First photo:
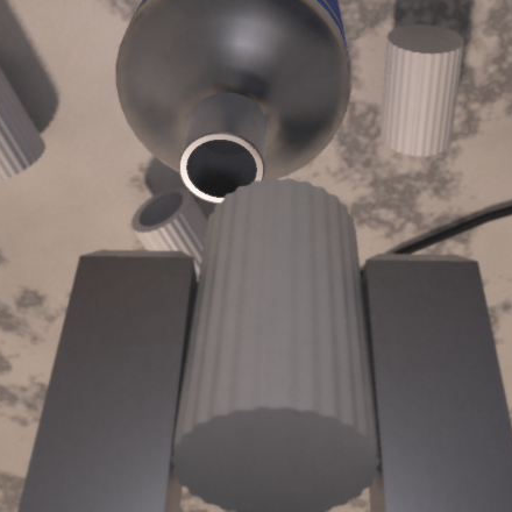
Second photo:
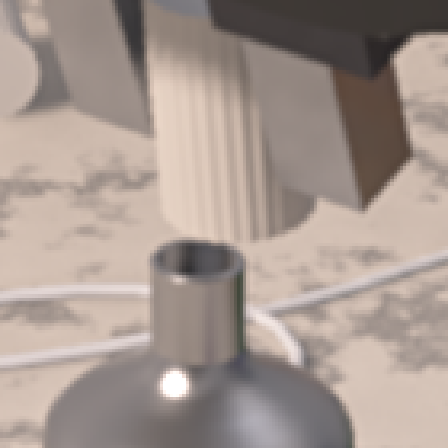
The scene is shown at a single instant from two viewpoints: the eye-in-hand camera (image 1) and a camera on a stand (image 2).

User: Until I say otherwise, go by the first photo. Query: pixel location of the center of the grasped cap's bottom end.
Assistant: [281, 235]
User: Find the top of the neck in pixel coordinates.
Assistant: [221, 169]
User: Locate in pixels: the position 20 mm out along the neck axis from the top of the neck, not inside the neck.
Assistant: [207, 261]
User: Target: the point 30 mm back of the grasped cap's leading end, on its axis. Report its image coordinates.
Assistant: [275, 456]
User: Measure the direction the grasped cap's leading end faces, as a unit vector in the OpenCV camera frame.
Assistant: [0.01, -0.55, 0.84]
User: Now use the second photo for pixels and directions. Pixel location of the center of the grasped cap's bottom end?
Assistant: [239, 203]
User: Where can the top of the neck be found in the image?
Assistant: [197, 258]
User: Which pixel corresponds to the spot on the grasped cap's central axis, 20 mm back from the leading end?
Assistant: [229, 62]
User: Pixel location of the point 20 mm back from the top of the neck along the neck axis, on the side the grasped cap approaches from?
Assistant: [196, 120]
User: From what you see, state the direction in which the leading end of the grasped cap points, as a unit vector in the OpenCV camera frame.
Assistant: [0.00, 0.75, 0.66]
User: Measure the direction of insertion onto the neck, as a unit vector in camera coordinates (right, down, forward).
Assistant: [-0.06, 0.79, 0.61]
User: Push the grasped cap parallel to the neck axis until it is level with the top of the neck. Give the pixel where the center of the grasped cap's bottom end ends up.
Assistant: [239, 285]
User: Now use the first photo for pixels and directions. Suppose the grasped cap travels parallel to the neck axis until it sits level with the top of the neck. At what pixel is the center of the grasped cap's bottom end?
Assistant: [281, 183]
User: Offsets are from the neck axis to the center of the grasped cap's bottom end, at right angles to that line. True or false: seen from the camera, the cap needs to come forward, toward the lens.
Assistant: True
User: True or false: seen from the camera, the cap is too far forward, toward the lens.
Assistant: False
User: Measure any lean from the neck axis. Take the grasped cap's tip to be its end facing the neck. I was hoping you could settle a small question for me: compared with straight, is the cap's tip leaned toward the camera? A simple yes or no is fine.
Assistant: Yes
